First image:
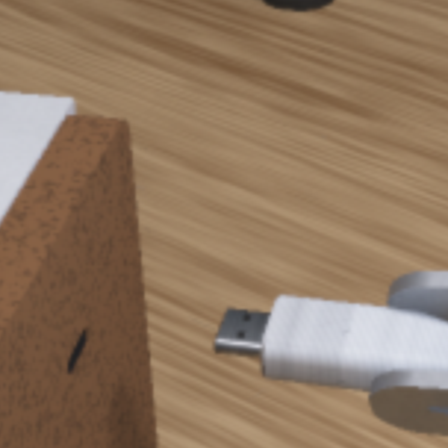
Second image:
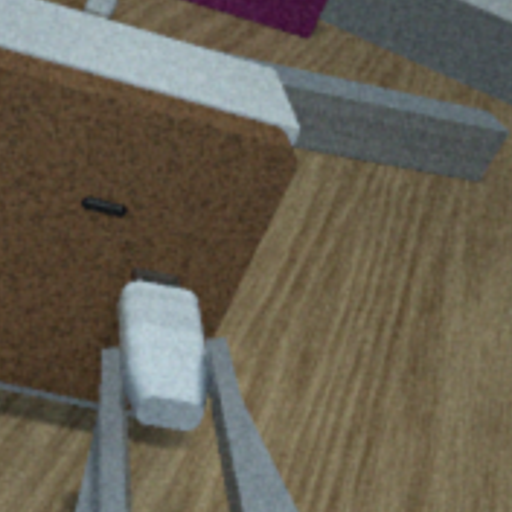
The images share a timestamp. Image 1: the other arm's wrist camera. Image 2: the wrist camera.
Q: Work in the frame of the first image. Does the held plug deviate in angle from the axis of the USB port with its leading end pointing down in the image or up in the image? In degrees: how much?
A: 0°
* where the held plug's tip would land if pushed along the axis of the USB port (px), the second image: x=147, y=218
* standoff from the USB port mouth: 18.1 mm
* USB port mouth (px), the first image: x=77, y=350
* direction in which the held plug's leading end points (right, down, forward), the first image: [-0.97, -0.13, 0.22]
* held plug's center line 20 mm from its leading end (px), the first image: x=364, y=347
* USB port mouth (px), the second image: x=104, y=207
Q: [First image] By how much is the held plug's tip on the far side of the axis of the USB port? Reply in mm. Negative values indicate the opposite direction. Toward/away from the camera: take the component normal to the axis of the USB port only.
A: 6.5
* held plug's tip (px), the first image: x=220, y=330
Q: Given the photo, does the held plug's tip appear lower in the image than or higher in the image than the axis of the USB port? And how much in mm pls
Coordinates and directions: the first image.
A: 5.2 mm higher
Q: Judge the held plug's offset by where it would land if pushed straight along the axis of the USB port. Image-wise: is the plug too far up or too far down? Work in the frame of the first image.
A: Too far up
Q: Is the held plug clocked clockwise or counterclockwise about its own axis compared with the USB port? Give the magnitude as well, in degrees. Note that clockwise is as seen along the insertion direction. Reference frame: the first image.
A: 4° counterclockwise
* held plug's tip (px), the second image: x=154, y=276
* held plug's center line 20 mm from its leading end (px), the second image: x=163, y=354
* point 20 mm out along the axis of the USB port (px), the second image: x=107, y=271
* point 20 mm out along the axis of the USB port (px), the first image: x=219, y=368
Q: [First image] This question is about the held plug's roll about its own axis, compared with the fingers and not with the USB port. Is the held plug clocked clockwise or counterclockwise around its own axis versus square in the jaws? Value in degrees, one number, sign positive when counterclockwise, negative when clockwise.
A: -20
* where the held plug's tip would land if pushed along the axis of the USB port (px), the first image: x=95, y=315
